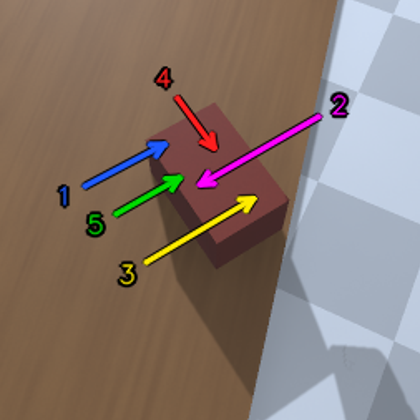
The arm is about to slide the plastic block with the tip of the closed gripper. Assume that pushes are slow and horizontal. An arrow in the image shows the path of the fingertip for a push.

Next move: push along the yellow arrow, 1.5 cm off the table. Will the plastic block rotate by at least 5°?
Yes
